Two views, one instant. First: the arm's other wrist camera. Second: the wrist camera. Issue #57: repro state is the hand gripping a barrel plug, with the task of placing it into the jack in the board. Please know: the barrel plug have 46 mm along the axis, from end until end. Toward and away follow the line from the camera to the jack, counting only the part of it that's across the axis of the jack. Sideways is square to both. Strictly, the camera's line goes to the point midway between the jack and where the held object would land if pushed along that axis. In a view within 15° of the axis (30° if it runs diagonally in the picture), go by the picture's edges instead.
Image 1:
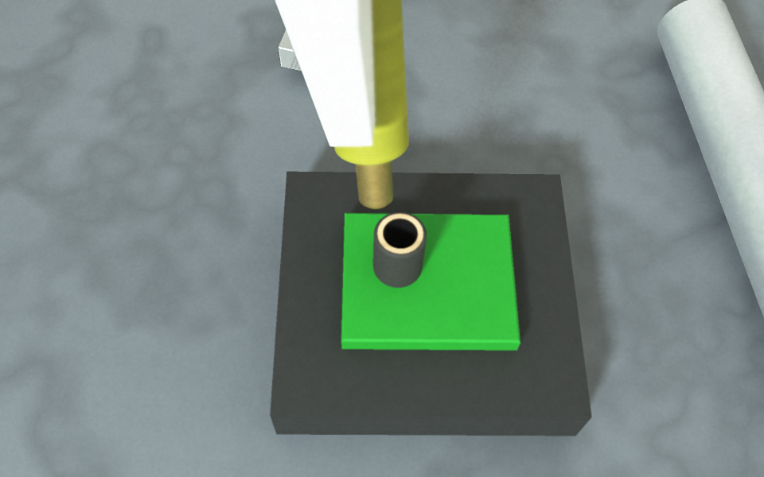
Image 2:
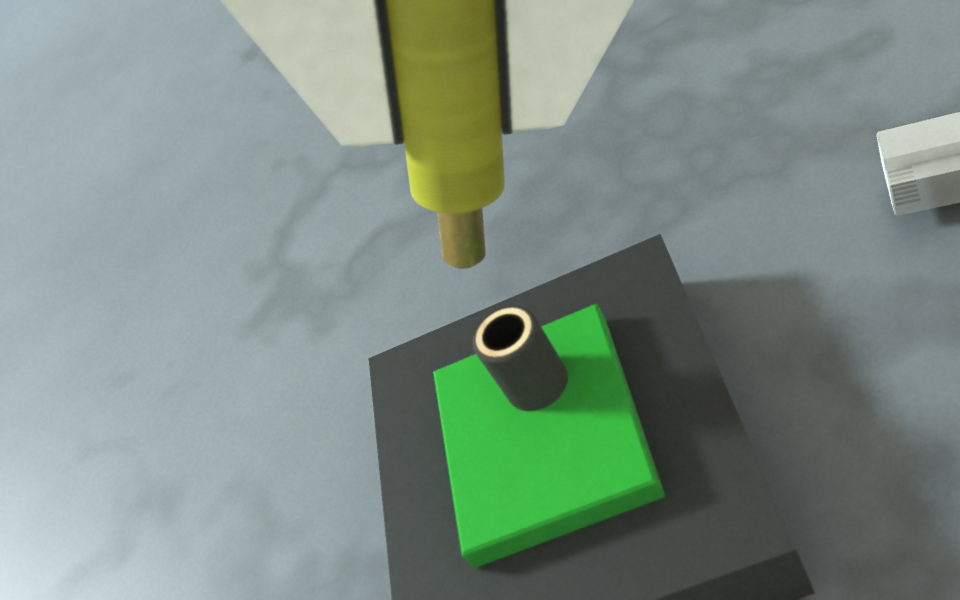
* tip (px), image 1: (376, 201)
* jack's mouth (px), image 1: (400, 233)
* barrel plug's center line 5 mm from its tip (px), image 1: (374, 176)
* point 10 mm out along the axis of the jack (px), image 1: (402, 202)
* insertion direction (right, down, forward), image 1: [-0.02, 0.49, 0.87]
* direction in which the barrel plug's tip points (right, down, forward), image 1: [0.06, 0.77, 0.64]
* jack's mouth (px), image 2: (503, 332)
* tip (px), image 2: (464, 259)
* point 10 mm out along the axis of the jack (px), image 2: (472, 284)
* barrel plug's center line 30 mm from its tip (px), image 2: (443, 37)
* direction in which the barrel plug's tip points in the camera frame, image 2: [0.06, 0.77, 0.64]
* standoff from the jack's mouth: 11 mm
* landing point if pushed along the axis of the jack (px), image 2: (497, 309)
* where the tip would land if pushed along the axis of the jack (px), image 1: (375, 234)

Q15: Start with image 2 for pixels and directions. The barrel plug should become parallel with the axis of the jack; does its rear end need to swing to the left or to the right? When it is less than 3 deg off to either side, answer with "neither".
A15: left

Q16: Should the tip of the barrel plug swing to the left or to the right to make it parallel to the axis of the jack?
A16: right

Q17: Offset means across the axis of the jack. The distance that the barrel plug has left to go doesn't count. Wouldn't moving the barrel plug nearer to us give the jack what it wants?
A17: Yes

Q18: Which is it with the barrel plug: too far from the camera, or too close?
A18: Too far from the camera, 4 mm.

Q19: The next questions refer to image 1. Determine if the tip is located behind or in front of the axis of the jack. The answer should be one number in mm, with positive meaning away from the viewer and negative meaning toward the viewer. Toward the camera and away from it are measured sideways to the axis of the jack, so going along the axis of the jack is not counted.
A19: 0
